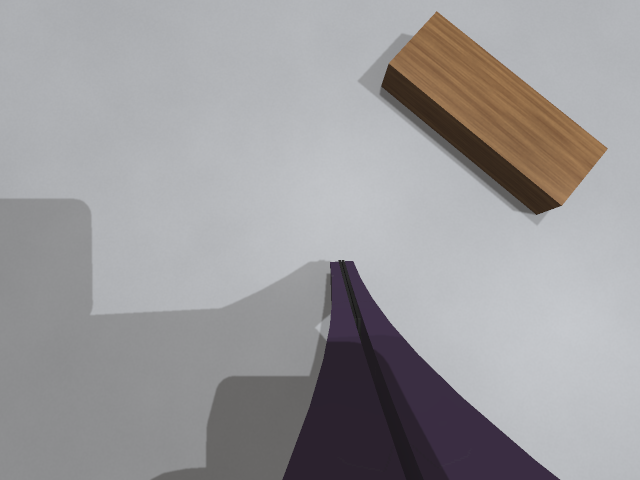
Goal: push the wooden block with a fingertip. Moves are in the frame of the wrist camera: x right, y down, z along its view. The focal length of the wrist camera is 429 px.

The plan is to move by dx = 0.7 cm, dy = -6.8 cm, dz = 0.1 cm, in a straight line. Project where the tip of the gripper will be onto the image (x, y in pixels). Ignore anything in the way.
[363, 58]

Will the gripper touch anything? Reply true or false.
false
